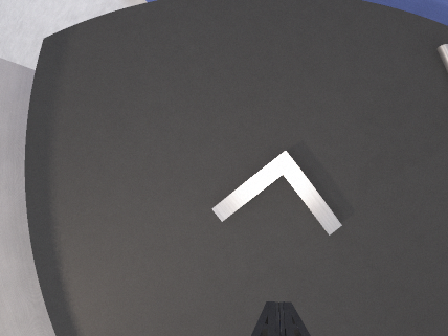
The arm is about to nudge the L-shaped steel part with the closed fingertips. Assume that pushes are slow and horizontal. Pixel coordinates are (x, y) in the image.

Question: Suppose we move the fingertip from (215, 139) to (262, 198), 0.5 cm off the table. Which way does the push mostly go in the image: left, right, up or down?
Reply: down

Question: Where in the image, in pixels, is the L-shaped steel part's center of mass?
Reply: (280, 192)

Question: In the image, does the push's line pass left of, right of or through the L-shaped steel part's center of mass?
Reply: Left of it

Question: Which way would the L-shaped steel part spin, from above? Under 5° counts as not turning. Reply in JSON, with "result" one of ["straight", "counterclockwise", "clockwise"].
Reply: {"result": "counterclockwise"}
